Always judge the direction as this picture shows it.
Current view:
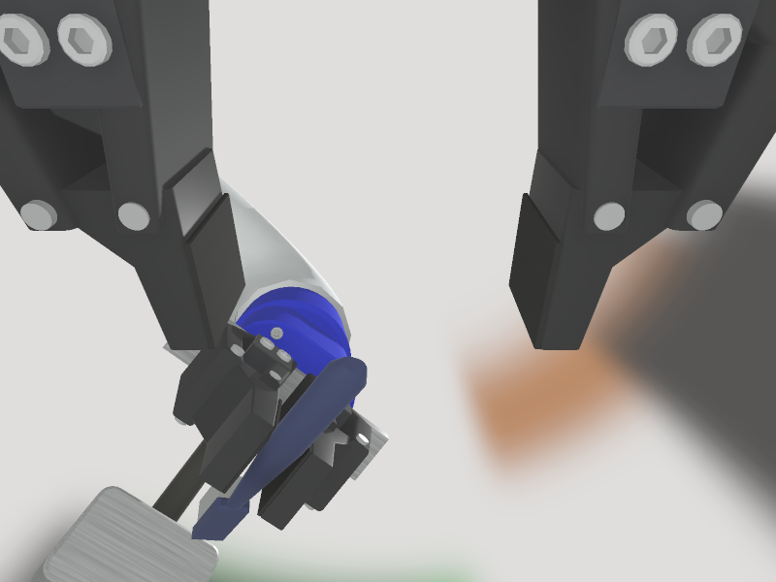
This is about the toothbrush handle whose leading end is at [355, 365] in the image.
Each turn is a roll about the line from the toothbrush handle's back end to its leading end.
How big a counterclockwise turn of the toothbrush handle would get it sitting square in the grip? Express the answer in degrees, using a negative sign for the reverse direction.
-24

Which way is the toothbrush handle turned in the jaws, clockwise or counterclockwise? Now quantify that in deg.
counterclockwise, 24 deg
